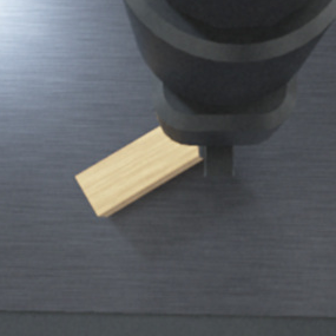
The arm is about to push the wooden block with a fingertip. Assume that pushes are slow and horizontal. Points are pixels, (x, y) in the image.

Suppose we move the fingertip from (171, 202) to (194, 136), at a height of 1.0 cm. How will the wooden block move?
It slides, and turns counterclockwise by about 25° (seen from above).

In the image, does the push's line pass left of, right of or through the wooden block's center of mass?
Right of it

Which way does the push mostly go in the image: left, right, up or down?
up
